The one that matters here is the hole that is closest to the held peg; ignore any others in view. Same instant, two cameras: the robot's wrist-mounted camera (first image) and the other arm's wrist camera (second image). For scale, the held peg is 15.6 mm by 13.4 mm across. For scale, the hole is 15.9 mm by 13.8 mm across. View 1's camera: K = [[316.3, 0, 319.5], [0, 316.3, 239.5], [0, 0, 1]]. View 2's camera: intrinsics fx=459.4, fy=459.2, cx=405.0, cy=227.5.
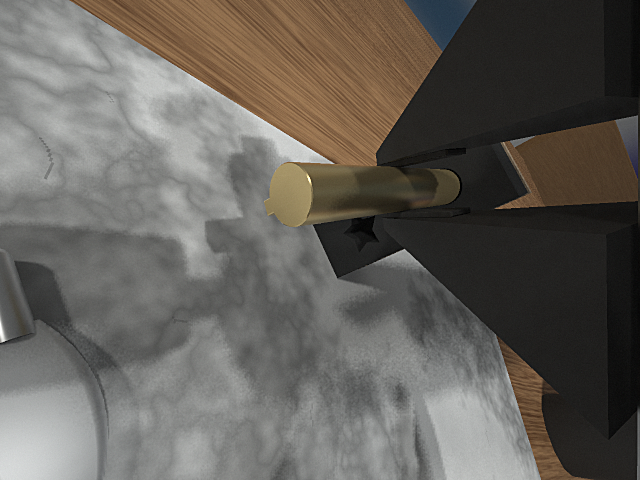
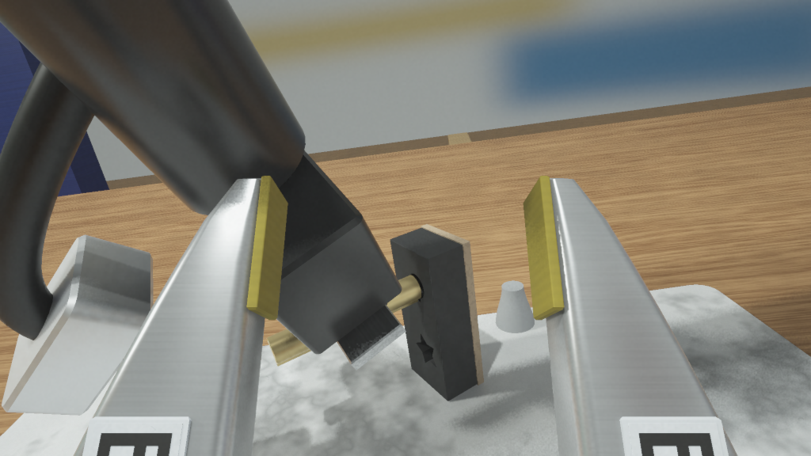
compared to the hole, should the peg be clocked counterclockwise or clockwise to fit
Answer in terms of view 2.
counterclockwise

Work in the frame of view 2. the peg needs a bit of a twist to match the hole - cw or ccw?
ccw

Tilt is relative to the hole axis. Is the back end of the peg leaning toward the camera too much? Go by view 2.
No

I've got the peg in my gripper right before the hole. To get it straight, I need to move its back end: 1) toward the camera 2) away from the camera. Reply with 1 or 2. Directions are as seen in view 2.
1
